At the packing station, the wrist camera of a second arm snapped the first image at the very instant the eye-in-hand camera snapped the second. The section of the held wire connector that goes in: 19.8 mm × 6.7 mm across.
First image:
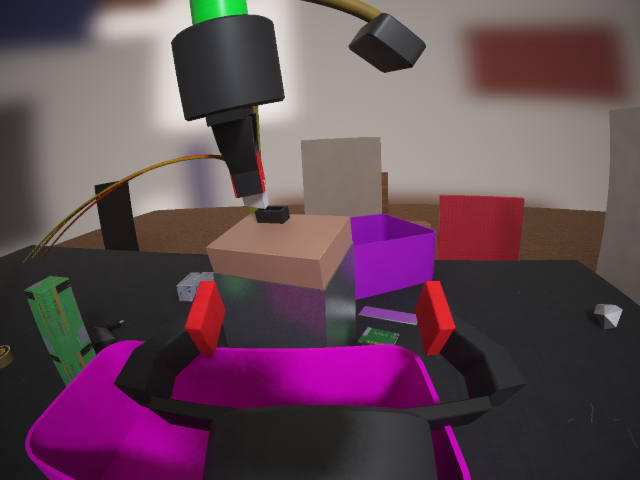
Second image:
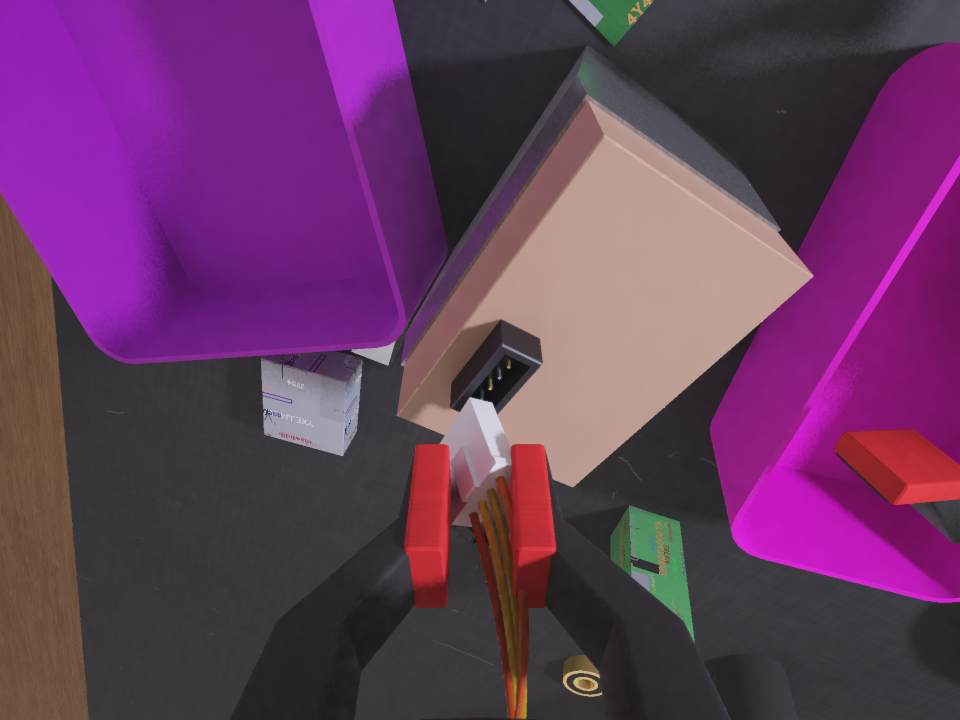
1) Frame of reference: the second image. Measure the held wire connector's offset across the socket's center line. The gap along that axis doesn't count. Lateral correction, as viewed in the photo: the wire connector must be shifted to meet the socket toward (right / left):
Right
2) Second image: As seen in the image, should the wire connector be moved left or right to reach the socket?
Right
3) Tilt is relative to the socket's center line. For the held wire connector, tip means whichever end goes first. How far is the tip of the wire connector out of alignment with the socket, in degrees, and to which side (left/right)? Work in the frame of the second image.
15 degrees, left
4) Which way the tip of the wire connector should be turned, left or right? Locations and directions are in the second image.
It should be turned to the right.
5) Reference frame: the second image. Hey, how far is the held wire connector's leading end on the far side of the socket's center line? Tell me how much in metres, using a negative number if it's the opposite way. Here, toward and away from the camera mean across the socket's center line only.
0.0117
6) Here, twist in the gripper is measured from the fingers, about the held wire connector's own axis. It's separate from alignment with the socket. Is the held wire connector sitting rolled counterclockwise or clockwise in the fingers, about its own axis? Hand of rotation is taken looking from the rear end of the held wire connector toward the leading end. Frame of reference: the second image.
Clockwise
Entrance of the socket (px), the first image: [271, 208]
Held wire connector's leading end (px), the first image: [256, 205]
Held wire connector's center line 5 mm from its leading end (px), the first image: [255, 200]
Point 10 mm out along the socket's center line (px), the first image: [268, 196]
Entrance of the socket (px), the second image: [495, 387]
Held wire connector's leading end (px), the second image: [462, 427]
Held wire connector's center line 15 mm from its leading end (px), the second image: [477, 470]
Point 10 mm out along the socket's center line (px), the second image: [495, 416]
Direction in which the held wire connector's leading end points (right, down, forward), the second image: [-0.26, -0.61, 0.75]
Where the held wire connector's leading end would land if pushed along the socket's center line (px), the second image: [462, 420]
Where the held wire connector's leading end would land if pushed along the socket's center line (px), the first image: [257, 207]
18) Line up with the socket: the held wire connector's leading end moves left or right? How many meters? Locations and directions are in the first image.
0.0109 m right
